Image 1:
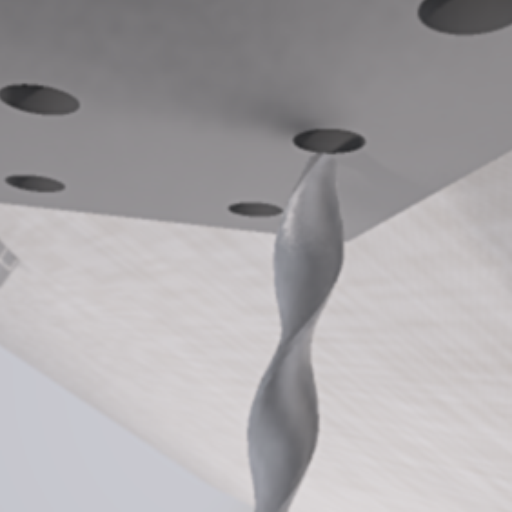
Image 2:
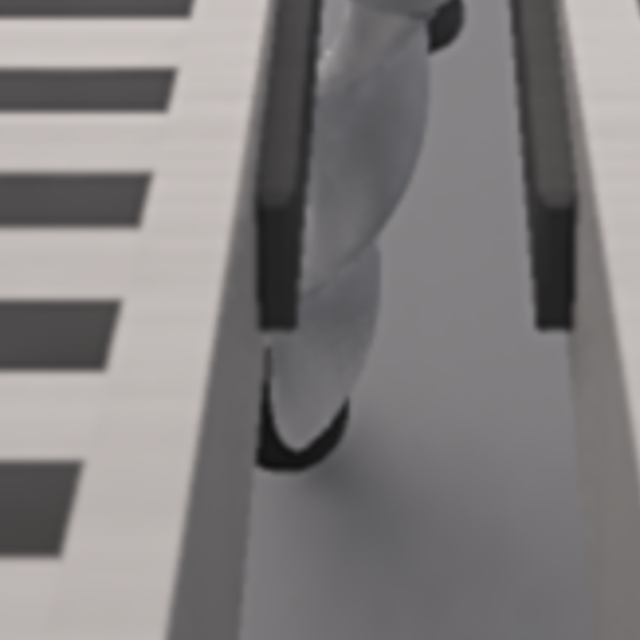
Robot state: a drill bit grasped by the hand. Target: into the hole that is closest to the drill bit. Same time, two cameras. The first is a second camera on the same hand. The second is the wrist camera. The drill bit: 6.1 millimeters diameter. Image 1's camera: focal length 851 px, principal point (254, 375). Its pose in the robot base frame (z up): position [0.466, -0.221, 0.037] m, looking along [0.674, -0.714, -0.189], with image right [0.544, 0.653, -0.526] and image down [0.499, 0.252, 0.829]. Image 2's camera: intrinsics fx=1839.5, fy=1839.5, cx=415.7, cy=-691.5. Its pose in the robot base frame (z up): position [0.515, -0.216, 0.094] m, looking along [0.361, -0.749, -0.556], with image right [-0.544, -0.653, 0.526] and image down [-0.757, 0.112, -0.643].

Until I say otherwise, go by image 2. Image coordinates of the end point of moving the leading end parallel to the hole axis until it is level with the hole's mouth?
(297, 408)
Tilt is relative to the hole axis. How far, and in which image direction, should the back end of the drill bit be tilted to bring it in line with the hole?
6° to the left
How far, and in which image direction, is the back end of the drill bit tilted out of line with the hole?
6° to the right
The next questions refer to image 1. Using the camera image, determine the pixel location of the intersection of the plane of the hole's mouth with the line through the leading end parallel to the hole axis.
(322, 141)
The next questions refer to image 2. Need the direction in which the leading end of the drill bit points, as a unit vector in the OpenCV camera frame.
[-0.15, 0.83, 0.53]
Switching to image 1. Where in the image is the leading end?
(321, 165)
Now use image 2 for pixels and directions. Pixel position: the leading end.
(298, 385)
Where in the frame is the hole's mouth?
(286, 406)
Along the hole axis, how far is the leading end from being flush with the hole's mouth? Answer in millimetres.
2.2 mm
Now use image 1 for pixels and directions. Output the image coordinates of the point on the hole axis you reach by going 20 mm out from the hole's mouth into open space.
(319, 369)
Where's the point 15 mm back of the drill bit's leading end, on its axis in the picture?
(296, 334)
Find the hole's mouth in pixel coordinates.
(329, 141)
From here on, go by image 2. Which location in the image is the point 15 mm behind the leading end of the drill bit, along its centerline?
(336, 213)
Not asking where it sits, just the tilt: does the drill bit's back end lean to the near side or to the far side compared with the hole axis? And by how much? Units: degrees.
Near side, 1°
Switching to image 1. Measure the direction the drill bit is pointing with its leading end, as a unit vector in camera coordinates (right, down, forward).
[0.15, -0.99, 0.08]
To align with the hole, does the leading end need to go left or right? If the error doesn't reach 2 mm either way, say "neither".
neither
